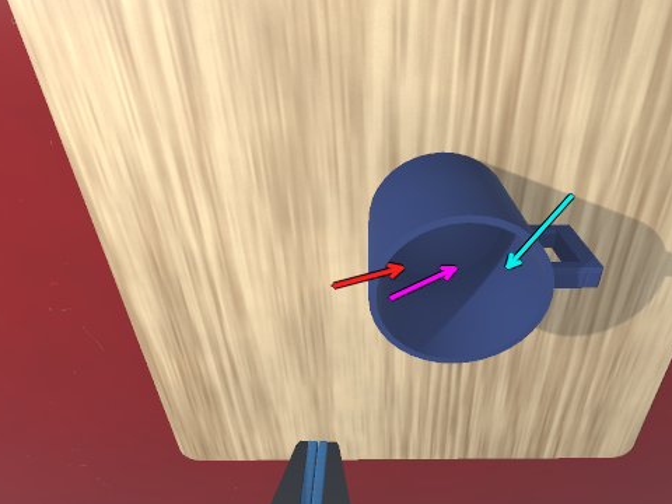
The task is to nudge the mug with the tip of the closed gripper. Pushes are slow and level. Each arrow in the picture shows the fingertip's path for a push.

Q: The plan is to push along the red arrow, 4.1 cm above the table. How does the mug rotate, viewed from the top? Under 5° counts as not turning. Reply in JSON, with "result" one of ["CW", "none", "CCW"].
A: {"result": "none"}
